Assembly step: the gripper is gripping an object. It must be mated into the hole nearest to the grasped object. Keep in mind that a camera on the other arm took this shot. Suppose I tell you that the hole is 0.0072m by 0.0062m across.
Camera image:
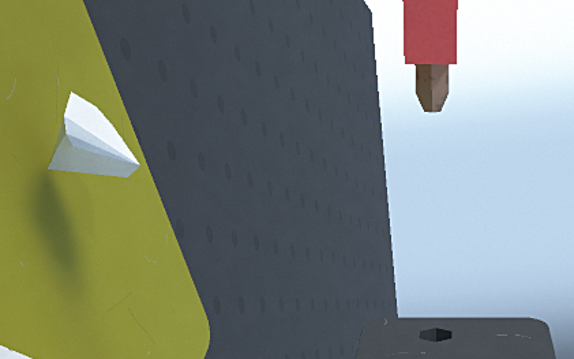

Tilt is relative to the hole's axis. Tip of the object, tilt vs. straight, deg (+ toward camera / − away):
-5°
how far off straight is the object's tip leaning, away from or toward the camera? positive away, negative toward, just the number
+5°
